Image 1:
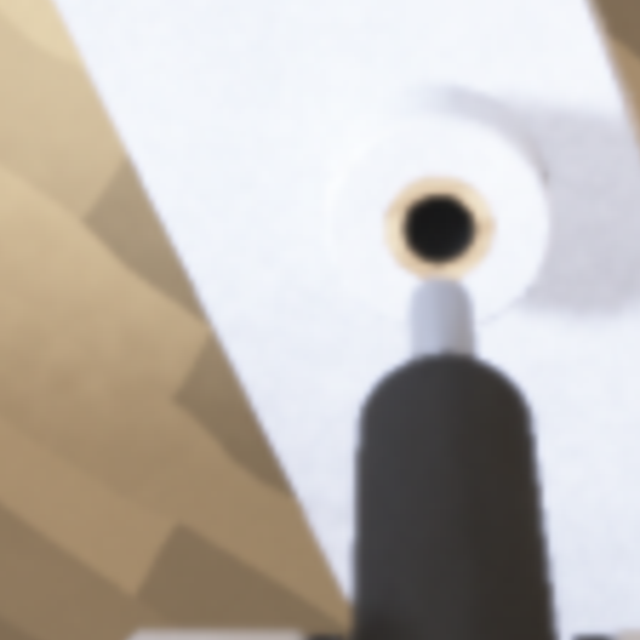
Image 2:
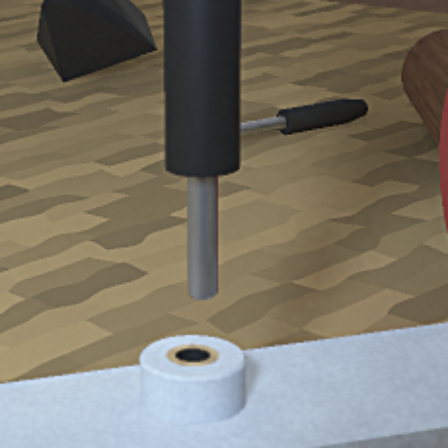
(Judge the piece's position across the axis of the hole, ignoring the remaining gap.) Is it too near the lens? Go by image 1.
No

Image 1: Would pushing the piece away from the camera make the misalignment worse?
Yes
